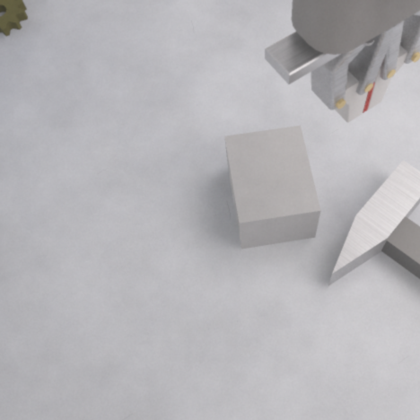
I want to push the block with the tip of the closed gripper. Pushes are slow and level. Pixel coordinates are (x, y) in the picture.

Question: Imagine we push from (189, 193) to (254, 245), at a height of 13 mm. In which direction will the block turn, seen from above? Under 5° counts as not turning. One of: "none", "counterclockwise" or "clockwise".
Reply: counterclockwise
